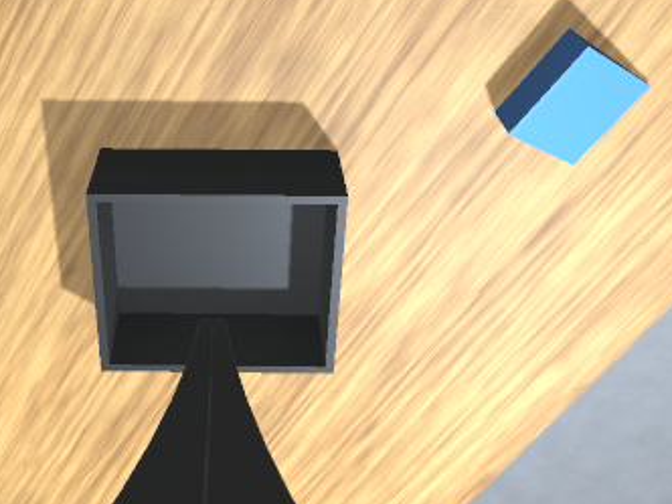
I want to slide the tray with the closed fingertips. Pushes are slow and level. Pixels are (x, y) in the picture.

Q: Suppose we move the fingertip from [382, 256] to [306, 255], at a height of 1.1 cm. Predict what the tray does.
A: It slides along with almost no turn.
